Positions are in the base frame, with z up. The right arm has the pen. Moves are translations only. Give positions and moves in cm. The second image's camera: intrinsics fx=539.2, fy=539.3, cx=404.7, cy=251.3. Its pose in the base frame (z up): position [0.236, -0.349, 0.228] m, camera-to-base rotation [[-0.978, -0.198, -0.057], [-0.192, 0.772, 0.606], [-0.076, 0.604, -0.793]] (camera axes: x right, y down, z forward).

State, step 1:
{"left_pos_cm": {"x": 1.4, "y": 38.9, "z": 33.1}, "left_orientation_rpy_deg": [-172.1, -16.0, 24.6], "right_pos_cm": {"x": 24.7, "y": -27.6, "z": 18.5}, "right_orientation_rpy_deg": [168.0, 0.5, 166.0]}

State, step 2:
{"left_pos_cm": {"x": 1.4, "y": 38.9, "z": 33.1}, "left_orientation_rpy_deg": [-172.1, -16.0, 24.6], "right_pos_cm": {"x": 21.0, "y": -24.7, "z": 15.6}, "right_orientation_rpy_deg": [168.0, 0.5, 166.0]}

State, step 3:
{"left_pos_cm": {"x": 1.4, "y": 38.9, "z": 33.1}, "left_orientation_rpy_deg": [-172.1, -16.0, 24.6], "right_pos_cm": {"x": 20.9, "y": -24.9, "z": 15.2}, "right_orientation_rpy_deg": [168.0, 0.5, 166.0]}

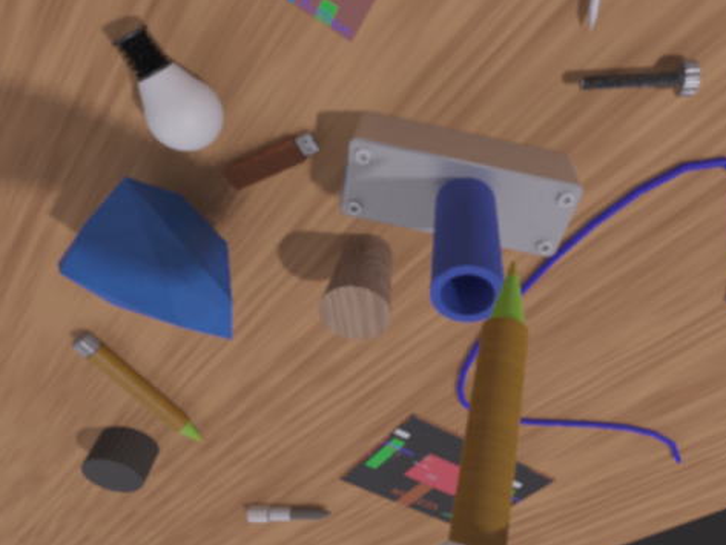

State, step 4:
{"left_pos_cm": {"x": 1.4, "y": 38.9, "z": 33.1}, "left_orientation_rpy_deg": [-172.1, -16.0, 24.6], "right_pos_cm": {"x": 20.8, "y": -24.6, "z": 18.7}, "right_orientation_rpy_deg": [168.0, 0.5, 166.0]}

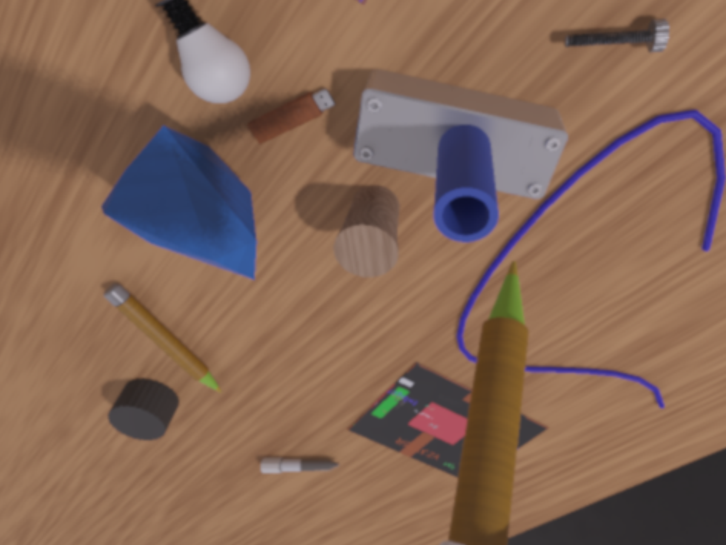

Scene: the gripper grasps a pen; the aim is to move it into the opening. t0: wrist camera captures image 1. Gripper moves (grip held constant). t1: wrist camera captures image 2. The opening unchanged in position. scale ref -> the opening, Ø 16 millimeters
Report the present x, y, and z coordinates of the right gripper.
{"x": 20.8, "y": -24.6, "z": 18.7}
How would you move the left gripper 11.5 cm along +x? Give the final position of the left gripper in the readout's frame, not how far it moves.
{"x": 12.9, "y": 38.9, "z": 33.1}
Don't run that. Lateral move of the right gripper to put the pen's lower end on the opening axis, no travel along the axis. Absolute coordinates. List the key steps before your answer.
Now at {"x": 20.8, "y": -24.6, "z": 18.7}
Move by {"x": 0.8, "y": 1.7, "z": 0.0}
x: 20.8 + 0.8 = 21.6
y: -24.6 + 1.7 = -22.9
z: 18.7 + 0.0 = 18.7
Final answer: {"x": 21.6, "y": -22.9, "z": 18.7}
